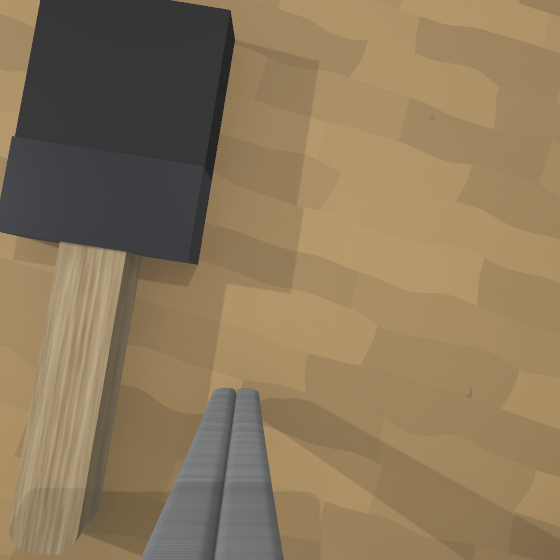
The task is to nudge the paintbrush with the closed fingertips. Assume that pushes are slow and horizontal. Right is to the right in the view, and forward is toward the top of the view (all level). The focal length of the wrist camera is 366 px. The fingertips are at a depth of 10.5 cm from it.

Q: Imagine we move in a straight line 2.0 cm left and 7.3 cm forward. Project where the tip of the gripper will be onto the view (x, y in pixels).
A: [169, 142]

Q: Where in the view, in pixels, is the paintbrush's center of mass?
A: [108, 217]

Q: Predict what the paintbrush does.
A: It slides, and turns counterclockwise by about 20° (seen from above).

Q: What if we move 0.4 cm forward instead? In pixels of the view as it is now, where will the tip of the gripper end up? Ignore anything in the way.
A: [236, 381]

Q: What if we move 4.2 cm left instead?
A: [89, 395]
